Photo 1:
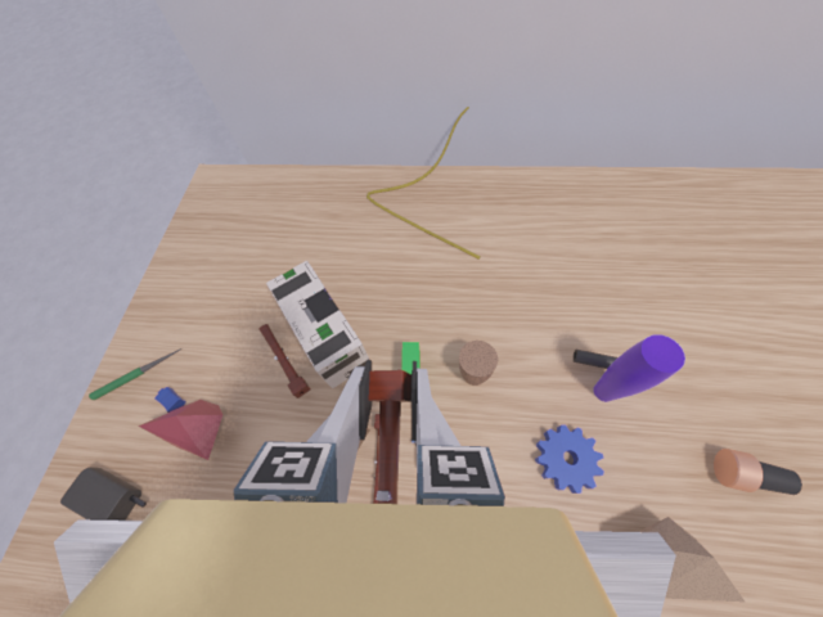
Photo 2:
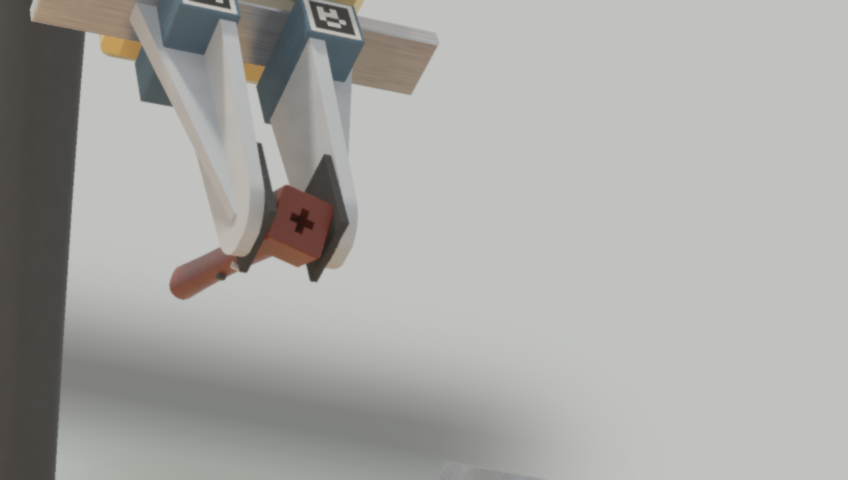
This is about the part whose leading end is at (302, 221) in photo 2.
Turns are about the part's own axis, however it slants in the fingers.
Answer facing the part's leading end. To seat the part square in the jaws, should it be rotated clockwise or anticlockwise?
Anticlockwise
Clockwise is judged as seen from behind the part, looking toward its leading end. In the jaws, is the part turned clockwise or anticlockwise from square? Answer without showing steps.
Anticlockwise
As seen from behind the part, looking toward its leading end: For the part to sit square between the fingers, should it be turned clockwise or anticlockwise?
Clockwise
